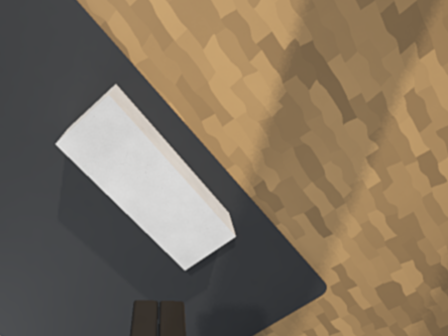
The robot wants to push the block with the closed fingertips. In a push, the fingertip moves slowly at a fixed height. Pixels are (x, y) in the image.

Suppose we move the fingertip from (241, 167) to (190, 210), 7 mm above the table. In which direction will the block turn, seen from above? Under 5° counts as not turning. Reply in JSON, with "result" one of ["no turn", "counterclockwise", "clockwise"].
{"result": "clockwise"}
